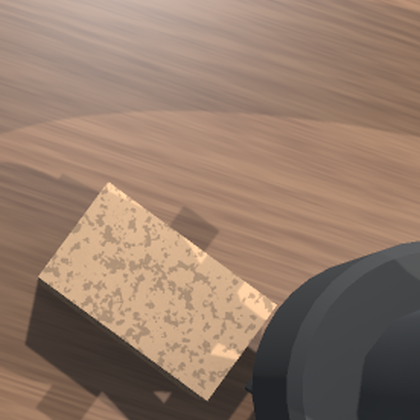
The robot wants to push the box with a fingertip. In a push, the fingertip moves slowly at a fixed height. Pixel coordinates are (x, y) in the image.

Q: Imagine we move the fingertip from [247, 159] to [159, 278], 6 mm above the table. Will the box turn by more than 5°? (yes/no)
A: no
